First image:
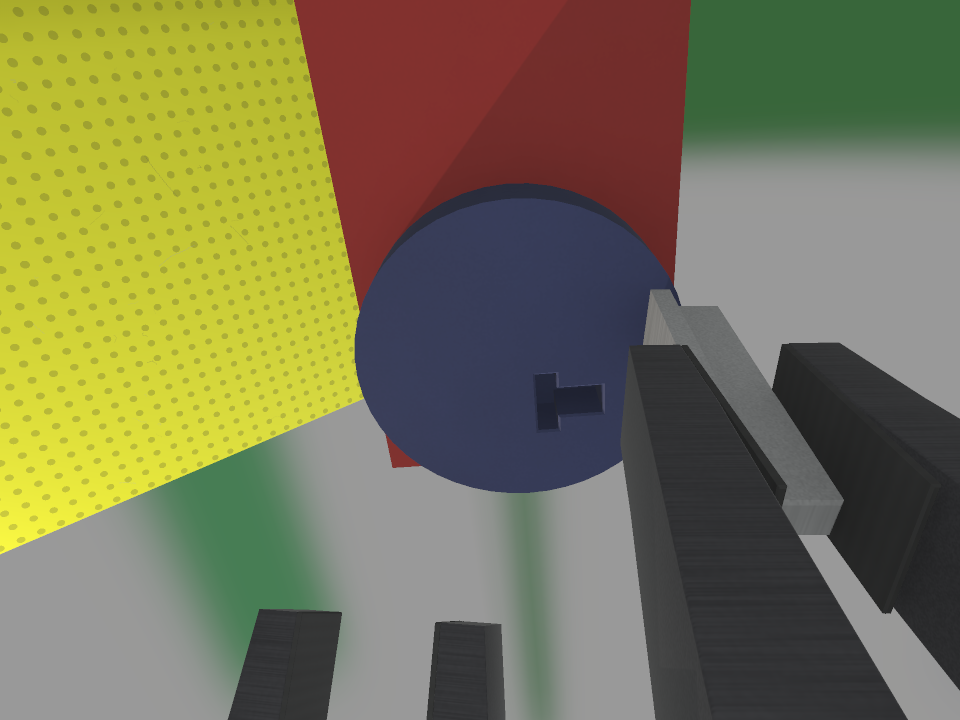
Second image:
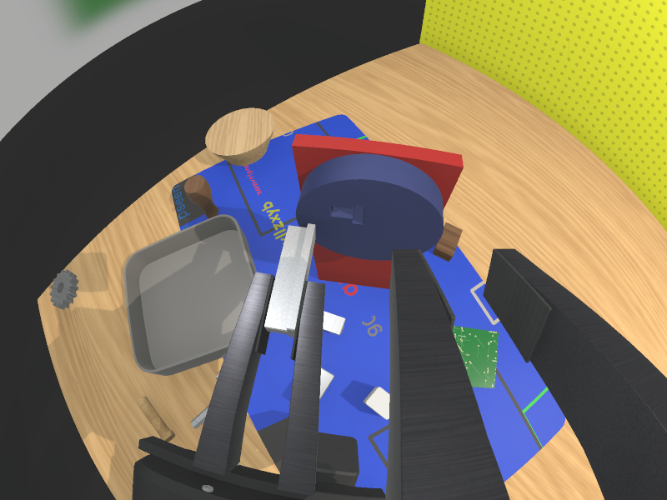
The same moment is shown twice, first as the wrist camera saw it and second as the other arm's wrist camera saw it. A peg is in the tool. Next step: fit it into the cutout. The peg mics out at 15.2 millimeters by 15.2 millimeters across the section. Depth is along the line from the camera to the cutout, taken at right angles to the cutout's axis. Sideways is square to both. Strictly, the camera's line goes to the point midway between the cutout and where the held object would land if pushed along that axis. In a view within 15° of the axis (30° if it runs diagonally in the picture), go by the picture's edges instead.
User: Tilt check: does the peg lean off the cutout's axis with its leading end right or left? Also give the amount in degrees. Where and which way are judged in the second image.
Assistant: 1° left

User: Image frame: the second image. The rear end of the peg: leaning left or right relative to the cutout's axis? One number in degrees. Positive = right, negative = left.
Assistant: 1

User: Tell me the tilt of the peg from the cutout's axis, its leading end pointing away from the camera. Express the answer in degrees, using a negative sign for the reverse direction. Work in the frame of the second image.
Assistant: 5

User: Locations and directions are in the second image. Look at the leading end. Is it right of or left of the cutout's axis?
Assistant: Left

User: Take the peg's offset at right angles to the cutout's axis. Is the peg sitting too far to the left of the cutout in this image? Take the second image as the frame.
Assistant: Yes

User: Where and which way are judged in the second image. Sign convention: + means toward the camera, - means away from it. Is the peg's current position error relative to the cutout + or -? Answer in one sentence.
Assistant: The error is -.

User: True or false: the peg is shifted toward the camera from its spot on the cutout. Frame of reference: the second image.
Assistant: False

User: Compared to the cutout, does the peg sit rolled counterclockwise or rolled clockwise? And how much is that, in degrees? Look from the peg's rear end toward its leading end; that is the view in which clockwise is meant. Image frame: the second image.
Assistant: 4° clockwise

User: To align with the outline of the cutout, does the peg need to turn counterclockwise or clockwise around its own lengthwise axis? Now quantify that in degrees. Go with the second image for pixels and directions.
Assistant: 4° counterclockwise
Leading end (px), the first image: (679, 318)
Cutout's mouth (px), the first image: (569, 401)
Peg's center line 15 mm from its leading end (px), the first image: (697, 353)
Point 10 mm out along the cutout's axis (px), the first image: (574, 424)
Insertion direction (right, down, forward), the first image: [0.01, -0.47, 0.88]
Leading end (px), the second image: (302, 229)
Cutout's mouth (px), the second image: (347, 213)
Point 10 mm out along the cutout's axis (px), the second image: (344, 230)
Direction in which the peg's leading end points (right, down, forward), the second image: [0.12, -0.86, 0.49]
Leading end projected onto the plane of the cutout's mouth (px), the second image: (302, 228)
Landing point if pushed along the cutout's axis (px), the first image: (678, 317)

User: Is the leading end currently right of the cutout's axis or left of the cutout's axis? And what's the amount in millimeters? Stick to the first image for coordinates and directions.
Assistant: 30.7 mm right
